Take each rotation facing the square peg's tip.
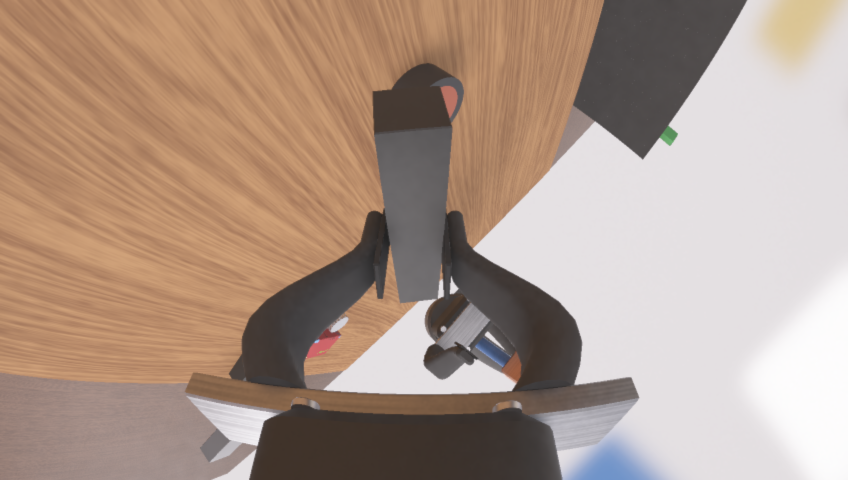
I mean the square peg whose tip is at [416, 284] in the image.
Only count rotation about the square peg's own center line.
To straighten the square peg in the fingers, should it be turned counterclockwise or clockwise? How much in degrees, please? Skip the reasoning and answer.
7 deg counterclockwise
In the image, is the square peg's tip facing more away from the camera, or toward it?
away
